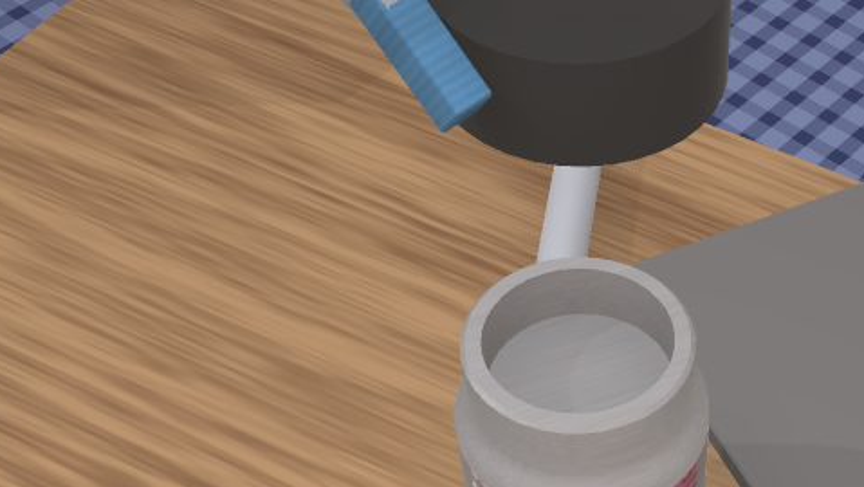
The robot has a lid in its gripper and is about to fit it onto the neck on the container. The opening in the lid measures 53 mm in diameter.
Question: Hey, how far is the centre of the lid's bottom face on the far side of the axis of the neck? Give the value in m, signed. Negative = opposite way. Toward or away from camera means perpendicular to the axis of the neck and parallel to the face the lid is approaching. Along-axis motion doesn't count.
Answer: 0.0092
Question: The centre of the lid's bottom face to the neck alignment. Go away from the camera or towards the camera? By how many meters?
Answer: Towards, 0.0092 m
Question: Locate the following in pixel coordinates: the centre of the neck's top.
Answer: (578, 338)
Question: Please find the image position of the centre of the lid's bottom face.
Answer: (581, 67)
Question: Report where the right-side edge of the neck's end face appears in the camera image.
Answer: (690, 333)
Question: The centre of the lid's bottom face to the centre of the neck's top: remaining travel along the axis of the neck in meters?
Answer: 0.0661 m
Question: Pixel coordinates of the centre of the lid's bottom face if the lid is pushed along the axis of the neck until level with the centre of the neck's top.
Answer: (593, 307)
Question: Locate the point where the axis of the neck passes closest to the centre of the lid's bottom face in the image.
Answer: (563, 99)
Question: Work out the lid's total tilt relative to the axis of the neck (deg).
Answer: 0 degrees
